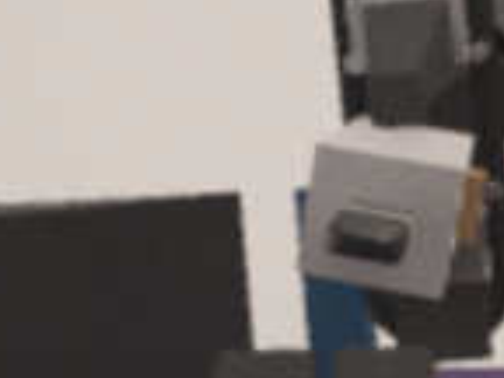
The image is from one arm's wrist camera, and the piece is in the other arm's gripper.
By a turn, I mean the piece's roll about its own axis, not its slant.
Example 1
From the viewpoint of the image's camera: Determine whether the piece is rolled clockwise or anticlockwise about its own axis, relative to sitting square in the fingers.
Clockwise
